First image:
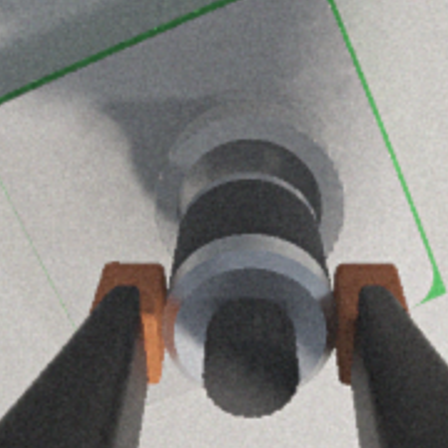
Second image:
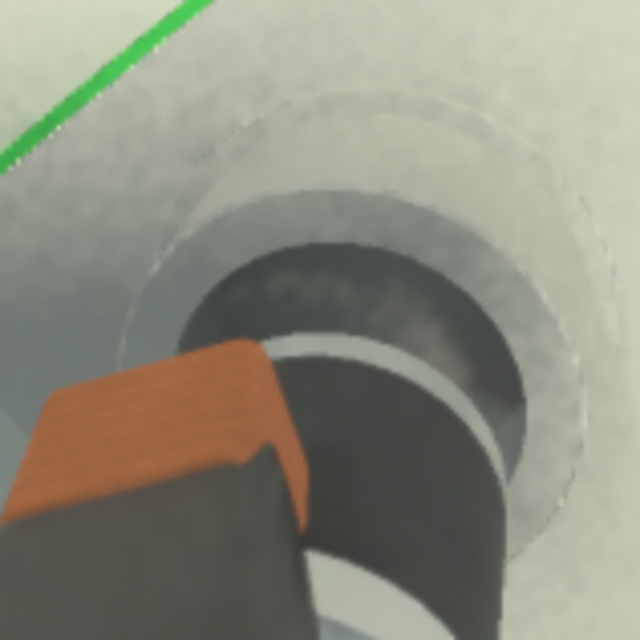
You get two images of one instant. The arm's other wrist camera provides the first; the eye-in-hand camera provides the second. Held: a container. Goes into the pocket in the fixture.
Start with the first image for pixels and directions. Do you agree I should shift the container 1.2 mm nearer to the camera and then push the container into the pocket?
Not yet. Swing the container's rear end 4 degrees nearer to the camera, pivoting on its leading end. Then make that move, and push it straight in.
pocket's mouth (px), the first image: x=249, y=209
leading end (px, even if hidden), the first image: x=248, y=234
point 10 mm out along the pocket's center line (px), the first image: x=249, y=225
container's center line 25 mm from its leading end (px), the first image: x=249, y=293
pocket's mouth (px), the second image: x=346, y=409
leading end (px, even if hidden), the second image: x=333, y=482
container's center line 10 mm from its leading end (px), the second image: x=316, y=550
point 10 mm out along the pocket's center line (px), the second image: x=323, y=469
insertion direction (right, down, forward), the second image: [0.12, -0.49, 0.87]
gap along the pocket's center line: 12.2 mm
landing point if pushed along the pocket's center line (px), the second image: x=360, y=407
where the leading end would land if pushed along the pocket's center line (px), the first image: x=249, y=215
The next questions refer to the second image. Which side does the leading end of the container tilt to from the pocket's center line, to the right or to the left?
left
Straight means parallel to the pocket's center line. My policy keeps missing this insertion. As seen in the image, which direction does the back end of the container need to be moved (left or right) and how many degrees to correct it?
Left, 3 degrees
